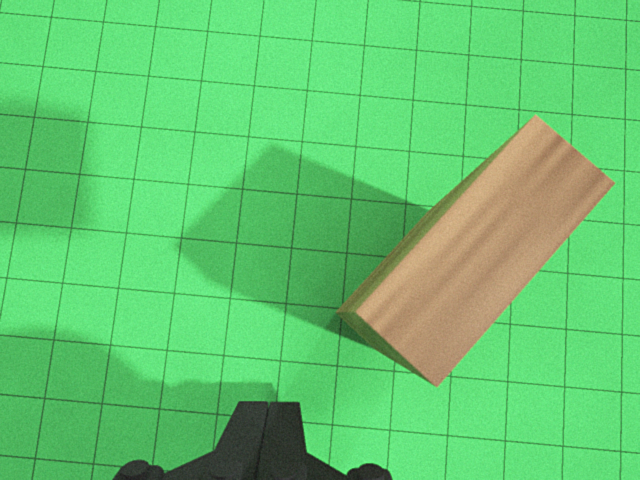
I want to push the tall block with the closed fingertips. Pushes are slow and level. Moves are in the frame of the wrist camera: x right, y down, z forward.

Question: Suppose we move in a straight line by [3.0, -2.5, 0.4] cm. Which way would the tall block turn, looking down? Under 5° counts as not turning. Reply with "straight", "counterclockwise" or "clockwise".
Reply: counterclockwise
